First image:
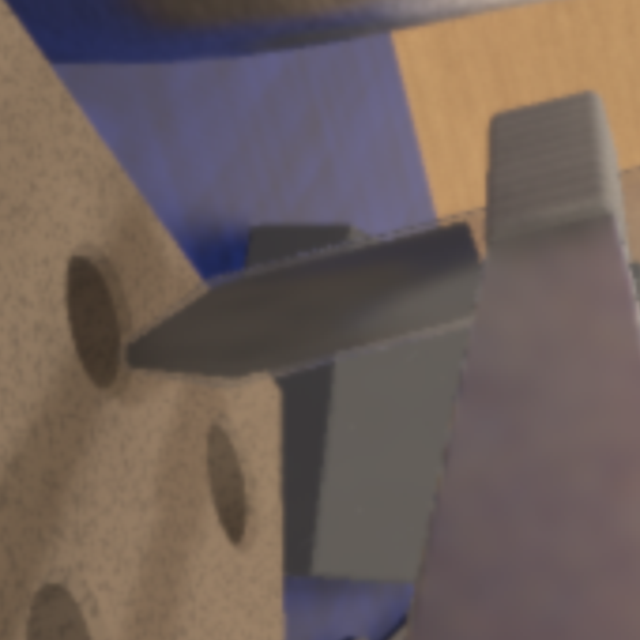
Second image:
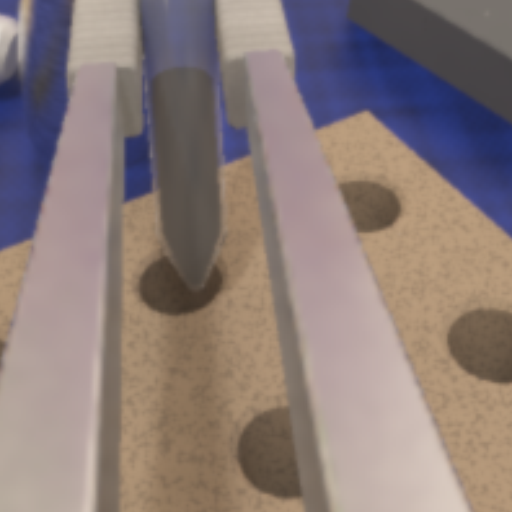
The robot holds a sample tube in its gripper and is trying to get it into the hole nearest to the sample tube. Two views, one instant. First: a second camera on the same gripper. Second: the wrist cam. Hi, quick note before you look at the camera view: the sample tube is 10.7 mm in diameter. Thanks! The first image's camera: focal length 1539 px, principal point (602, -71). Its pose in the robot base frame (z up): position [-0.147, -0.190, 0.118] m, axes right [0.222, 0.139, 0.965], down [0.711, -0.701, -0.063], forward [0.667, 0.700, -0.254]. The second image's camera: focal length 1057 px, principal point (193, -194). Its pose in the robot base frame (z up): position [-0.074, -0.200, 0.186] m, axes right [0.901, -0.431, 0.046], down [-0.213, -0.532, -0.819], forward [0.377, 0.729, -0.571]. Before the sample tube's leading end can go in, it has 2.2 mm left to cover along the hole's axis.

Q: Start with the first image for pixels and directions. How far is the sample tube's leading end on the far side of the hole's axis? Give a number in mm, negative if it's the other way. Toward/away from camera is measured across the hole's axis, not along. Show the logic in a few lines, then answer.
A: The first image: tip at (122, 358), hole at (101, 318)
The second image: tip at (195, 284), hole at (179, 277)
Let g be the gap along the axis, d the offset away from the first image's camera, and s the offset downward in the first image
s ≈ 4.3 mm
In the first image it looks 1.1 mm out along the axis: 0.93 g + 0.37 d - 0.01 s = 1.1
In the second image it looks 2.3 mm across the axis (right is positive): 0.53 d + 0.85 s = 2.3
Solving: g = 2.2 mm, d = -2.6 mm
=> -2.6

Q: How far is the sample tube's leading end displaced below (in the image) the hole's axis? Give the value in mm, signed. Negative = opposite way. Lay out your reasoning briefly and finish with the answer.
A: Tip at (122, 358), hole at (101, 318)
Gap along the axis ≈ 2.2 mm
Pushed straight in, it lands at (101, 364)
Its miss has a component of 44.2 px down in the image
Scale that way ≈ 10.38 px/mm
Offset = 44.2 / 10.38 = 4.3 mm
=> 4.3

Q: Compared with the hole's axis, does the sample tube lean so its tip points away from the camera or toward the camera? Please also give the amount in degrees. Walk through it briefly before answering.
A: If it were straight, the sample tube would be seen about 68° from end-on
It's seen about 70° from end-on
Its rear end leans 70 - 68 = 2° away from the camera, so its tip points toward the camera
=> Toward, 2°
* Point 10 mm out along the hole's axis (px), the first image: (197, 291)
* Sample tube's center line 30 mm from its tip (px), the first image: (422, 280)
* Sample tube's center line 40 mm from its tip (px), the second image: (180, 54)
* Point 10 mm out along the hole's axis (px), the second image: (173, 225)
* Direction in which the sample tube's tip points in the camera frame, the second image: [0.06, 0.95, 0.30]
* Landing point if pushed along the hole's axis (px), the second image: (196, 295)

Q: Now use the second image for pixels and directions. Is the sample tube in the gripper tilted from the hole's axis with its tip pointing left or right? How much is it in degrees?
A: Left, 2°
